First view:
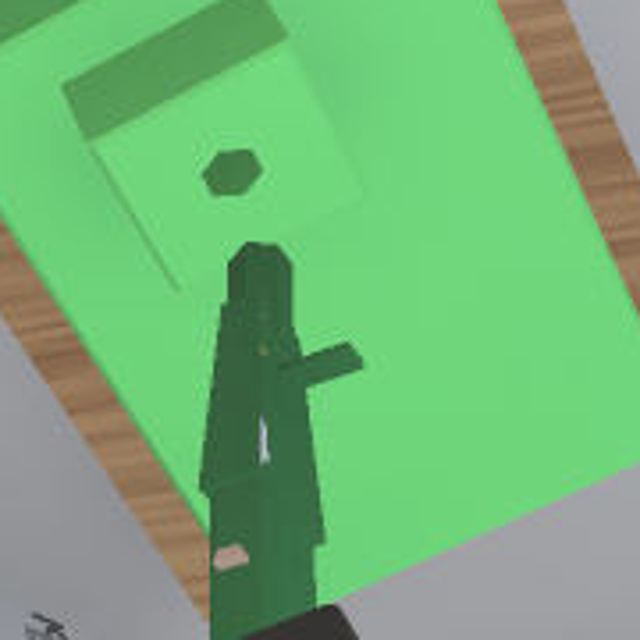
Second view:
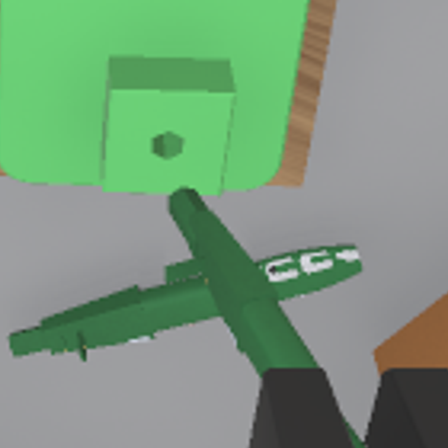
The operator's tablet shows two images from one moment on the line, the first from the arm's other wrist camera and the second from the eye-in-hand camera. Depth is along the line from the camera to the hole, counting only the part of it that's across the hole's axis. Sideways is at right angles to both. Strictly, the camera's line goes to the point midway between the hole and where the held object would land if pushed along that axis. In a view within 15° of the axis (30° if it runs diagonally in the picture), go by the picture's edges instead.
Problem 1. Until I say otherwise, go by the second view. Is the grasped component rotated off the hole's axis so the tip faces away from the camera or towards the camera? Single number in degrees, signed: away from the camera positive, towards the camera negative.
-4
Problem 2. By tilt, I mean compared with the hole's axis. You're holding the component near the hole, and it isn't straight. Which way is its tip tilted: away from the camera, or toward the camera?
toward
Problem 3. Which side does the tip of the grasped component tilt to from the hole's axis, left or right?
left
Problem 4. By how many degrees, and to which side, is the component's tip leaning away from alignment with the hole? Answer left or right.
17 degrees, left
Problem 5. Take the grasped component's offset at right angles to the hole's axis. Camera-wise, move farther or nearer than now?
Nearer
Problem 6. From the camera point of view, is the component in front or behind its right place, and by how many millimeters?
Behind, 0.7 mm
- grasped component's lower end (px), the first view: (260, 261)
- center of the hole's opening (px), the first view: (232, 173)
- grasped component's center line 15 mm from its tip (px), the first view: (261, 429)
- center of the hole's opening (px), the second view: (167, 145)
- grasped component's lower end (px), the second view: (181, 199)
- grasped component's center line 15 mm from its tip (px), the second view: (232, 280)
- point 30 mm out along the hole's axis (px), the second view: (186, 308)
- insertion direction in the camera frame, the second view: [0.06, -0.58, 0.81]
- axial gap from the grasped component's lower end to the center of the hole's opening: 1.02 cm
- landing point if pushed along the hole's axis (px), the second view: (175, 149)
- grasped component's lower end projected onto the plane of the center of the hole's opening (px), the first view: (216, 174)
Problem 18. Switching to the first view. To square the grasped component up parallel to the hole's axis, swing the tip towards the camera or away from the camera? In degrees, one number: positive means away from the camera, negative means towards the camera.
0
